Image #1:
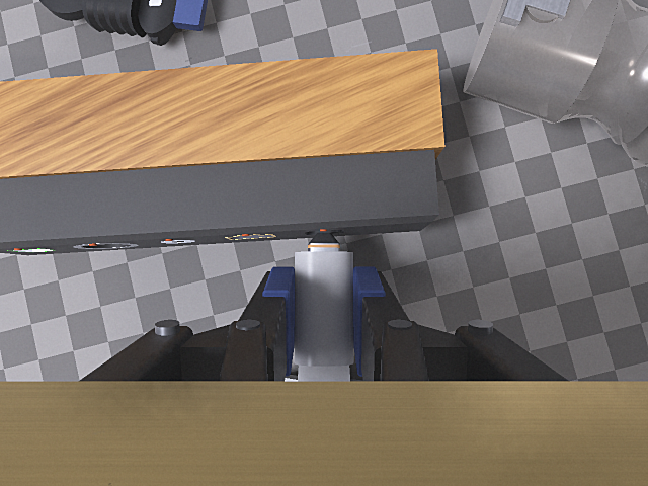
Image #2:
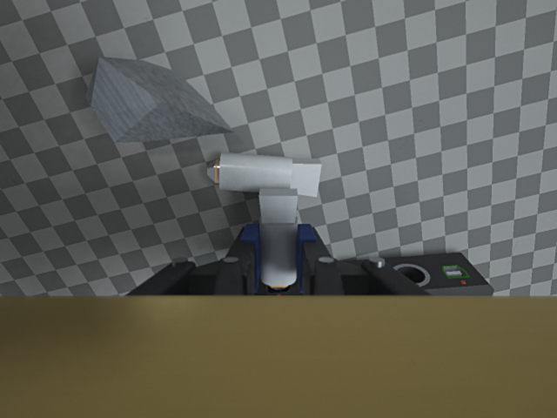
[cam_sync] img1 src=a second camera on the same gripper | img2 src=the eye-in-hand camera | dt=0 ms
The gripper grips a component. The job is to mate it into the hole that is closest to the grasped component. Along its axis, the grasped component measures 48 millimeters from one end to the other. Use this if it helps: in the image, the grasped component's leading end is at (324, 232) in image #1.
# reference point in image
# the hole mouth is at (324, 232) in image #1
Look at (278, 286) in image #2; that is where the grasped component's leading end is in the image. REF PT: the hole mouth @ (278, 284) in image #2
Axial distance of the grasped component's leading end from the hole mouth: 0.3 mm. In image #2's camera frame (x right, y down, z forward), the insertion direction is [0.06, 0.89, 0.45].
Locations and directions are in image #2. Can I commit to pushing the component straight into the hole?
Not yet. Swing the component's tail end 3 deg to the left, pivoting on its tip. Roll it 3 deg anticlockwise, as seen from its tail end. Shift the component 1.9 mm further from the camera. Then guide it straight in.
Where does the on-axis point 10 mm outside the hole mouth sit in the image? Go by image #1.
(326, 267)
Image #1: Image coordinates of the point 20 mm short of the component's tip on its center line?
(324, 304)
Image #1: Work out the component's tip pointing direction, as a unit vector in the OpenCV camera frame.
[0.00, -1.00, 0.07]
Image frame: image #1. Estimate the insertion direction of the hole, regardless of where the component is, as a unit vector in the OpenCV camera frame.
[-0.06, -1.00, 0.08]
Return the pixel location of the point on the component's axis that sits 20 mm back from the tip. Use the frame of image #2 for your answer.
(278, 250)
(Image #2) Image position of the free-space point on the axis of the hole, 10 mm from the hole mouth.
(276, 267)
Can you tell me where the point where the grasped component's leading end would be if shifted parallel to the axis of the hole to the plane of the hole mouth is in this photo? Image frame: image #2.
(278, 287)
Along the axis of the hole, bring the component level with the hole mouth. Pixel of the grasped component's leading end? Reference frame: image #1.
(323, 231)
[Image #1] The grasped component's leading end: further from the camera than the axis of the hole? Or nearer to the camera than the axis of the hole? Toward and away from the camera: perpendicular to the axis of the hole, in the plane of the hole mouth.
Nearer
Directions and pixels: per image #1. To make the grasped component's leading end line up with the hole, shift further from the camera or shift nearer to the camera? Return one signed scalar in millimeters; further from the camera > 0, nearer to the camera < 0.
+1.9
